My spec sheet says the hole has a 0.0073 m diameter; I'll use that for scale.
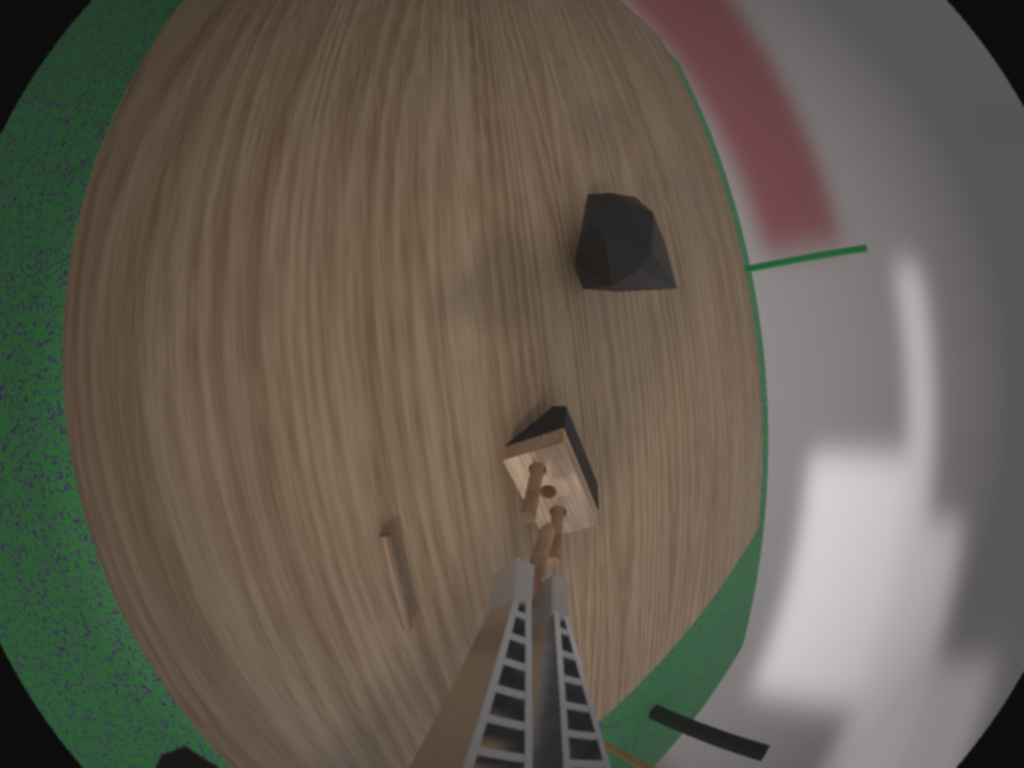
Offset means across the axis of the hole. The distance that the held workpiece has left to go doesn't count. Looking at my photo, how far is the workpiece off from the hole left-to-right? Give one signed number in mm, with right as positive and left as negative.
+2.2 mm
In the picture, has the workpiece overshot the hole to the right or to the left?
It has overshot to the right.
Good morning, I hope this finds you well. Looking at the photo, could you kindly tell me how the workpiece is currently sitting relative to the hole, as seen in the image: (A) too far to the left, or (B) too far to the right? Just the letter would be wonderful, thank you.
B
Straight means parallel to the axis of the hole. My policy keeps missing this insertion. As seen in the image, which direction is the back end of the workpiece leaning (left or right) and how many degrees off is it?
Left, 6 degrees
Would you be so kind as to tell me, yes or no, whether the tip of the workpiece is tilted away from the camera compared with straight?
Yes
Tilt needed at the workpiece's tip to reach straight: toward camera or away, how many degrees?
Toward, 4°
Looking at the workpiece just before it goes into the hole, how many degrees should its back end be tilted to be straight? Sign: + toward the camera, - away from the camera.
-4°
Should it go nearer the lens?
No
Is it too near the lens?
Yes
